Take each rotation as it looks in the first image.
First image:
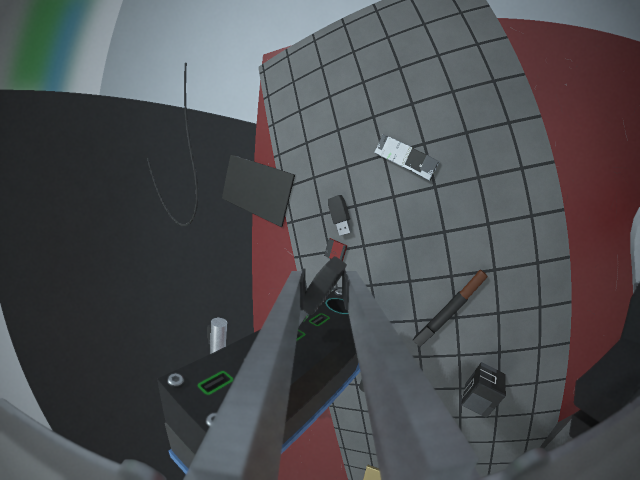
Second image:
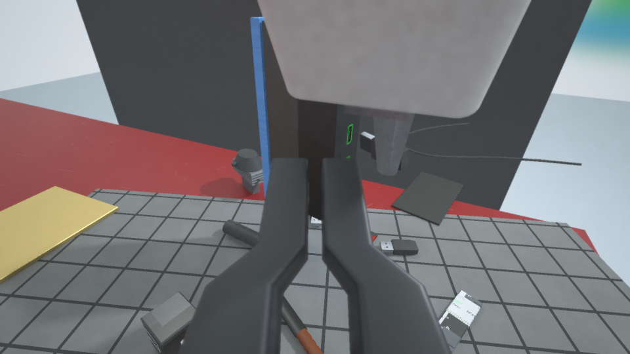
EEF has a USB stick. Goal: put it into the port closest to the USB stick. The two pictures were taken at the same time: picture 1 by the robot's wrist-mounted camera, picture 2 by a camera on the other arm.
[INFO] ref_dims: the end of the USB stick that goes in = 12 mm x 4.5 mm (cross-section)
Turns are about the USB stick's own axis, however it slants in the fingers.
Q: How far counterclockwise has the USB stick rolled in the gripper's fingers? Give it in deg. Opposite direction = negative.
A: -25

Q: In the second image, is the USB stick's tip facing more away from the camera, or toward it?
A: Away
